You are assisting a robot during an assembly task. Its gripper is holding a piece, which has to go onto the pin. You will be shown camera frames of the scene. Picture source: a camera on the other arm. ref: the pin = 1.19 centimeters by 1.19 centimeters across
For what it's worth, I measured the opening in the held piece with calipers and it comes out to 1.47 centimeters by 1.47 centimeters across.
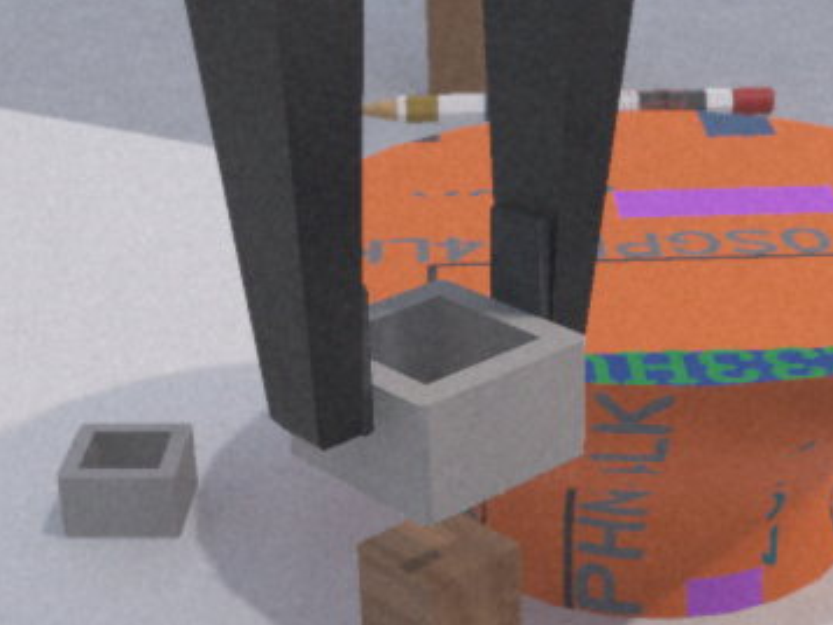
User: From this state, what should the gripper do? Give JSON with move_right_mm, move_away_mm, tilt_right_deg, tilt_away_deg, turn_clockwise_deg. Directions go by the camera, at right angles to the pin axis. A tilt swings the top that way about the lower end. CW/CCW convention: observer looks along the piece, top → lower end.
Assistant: {"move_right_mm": -0.1, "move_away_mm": -0.1, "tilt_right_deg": 0, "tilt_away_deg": 0, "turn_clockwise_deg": 0}

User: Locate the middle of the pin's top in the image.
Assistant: (438, 544)

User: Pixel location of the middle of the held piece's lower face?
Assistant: (436, 453)

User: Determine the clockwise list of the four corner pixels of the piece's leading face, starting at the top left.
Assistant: (286, 453), (445, 387), (588, 454), (427, 530)

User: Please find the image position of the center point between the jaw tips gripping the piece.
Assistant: (435, 386)

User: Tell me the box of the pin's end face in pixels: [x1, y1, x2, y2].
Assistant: [357, 503, 520, 588]

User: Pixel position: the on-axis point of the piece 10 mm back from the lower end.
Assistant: (433, 362)

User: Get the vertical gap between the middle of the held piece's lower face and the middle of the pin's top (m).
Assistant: 0.010 m

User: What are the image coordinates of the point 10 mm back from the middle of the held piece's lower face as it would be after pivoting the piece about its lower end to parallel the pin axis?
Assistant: (433, 362)

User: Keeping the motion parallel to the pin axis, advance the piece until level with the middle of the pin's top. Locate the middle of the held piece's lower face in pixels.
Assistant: (439, 543)
